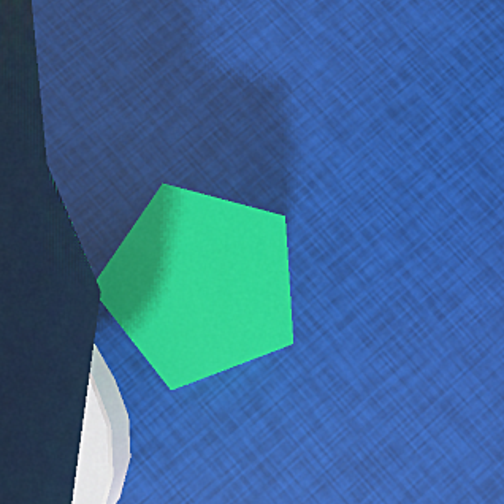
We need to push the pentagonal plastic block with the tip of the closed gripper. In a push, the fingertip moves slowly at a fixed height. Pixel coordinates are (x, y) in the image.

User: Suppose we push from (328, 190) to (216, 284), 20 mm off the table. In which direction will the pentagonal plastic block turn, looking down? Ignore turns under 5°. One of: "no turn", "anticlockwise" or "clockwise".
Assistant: no turn
